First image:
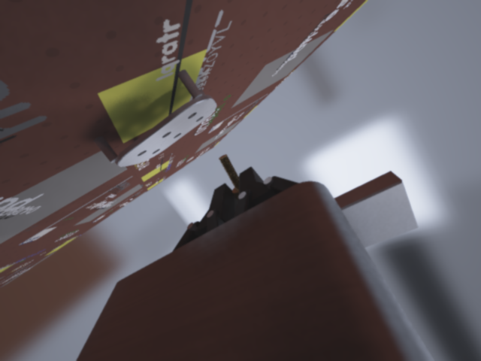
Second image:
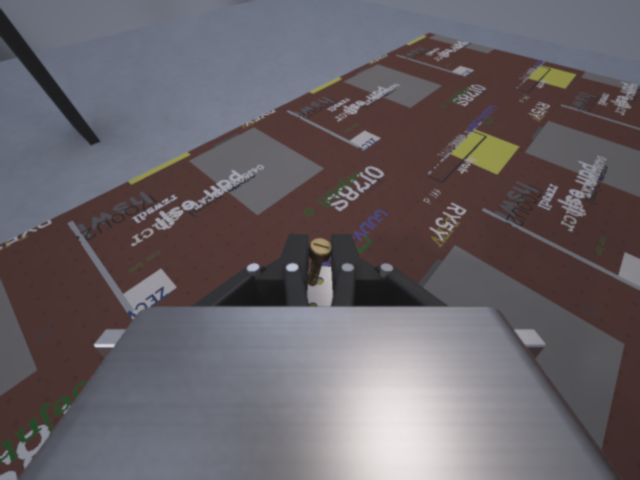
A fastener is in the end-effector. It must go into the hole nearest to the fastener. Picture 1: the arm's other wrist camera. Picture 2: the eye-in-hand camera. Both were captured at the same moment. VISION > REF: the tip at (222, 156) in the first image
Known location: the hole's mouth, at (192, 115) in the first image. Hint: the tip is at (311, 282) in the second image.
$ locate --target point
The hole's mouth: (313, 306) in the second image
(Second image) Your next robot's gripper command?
Swing the fastener's tail end 11 deg left and 9 deg to the near side, pivoting on its tip. Shift the fastener 2.6 mm to the near side. Then push it straight in.
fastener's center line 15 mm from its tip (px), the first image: (233, 176)
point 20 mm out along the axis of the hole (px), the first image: (212, 144)
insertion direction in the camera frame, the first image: [-0.57, -0.81, -0.15]
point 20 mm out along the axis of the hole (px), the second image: (312, 293)
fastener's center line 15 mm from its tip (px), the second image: (316, 265)
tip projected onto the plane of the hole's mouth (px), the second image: (313, 303)
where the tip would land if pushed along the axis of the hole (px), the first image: (194, 115)

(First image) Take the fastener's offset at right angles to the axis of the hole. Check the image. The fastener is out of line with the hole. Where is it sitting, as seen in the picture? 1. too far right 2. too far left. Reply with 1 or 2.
1

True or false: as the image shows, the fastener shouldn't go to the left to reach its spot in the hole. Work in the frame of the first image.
False

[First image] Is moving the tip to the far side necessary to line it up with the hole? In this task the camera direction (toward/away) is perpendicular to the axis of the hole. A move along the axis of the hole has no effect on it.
no

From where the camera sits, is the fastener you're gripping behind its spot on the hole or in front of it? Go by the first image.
Behind
